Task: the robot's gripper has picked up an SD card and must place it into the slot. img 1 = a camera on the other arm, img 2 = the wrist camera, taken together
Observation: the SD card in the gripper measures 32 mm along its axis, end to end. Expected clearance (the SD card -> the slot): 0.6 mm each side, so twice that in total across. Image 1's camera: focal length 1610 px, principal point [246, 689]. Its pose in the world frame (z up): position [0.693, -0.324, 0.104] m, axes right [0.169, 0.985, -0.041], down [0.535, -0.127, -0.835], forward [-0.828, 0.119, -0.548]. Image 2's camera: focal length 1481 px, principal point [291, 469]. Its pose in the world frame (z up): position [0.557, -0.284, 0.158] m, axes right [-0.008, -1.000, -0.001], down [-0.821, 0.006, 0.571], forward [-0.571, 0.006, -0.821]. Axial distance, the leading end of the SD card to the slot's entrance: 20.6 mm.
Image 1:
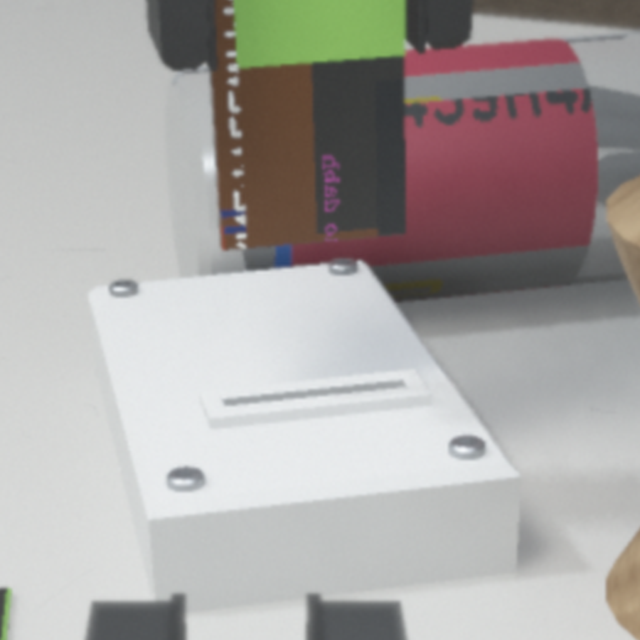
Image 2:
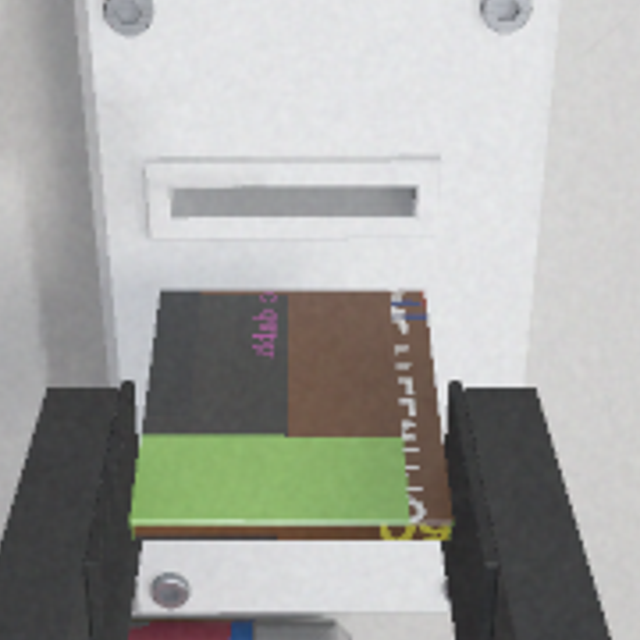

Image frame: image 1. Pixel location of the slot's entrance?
[315, 391]

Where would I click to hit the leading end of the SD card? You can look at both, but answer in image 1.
[313, 241]

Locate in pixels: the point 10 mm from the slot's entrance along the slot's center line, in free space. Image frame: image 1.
[314, 320]

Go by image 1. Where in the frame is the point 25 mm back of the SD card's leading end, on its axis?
[306, 32]

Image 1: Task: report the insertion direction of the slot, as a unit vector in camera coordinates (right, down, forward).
[0.04, 0.84, 0.55]

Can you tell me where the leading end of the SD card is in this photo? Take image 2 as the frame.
[292, 298]

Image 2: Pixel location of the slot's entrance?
[292, 203]

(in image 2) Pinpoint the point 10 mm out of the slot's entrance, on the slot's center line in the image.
[292, 247]

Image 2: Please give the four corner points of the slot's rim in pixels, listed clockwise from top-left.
[168, 189], [415, 187], [414, 217], [170, 219]

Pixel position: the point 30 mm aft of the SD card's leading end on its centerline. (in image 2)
[291, 514]

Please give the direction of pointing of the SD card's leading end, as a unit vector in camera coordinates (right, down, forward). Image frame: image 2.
[0.00, -0.64, 0.77]

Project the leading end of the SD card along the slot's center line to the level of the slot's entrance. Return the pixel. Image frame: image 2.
[292, 202]

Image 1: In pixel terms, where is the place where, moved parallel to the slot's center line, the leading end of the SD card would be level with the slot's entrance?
[315, 391]

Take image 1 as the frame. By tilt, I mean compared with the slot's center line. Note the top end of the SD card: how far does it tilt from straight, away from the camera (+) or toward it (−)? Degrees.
5°

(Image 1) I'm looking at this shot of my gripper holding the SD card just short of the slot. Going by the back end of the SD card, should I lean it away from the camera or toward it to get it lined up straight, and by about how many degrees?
Toward the camera, 5°

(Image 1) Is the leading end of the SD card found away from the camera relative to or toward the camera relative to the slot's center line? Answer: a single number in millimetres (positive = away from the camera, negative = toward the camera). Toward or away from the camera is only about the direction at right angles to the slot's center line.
0

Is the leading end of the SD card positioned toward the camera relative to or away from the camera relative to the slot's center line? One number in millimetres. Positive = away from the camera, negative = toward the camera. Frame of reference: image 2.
0
